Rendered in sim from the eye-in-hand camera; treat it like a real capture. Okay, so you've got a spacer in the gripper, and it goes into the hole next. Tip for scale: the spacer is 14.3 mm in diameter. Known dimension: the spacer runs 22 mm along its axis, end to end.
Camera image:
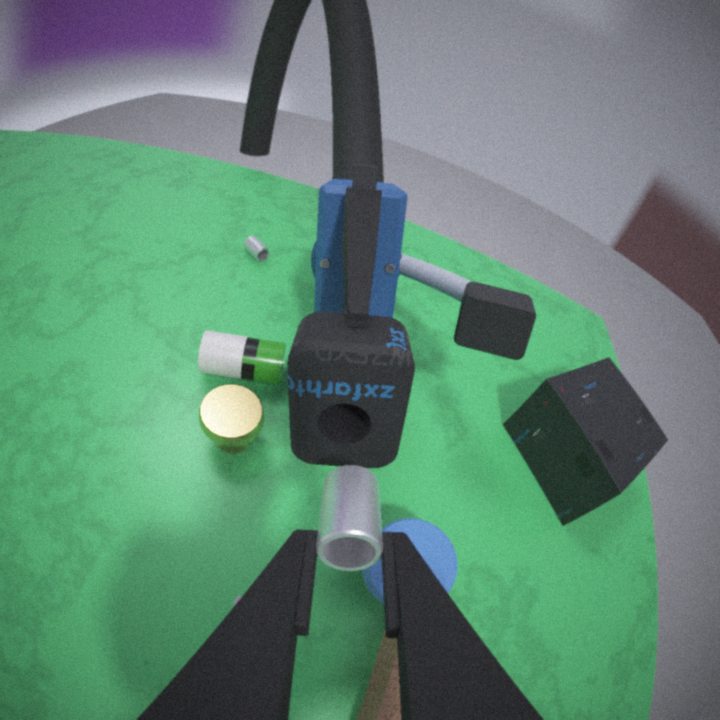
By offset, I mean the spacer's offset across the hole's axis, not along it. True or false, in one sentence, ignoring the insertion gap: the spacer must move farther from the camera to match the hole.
False, it must not move farther from the camera.
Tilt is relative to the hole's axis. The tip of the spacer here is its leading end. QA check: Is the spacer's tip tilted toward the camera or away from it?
The tip is tilted 10.0° away from the camera.
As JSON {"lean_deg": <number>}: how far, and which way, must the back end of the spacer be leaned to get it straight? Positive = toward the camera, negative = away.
{"lean_deg": -10.0}
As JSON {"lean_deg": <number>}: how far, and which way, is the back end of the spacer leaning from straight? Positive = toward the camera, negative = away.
{"lean_deg": 10.0}
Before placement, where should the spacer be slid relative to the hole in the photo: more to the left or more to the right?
It should be slid more to the left.
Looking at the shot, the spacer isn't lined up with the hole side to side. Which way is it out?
Right
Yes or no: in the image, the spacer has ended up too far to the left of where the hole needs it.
No
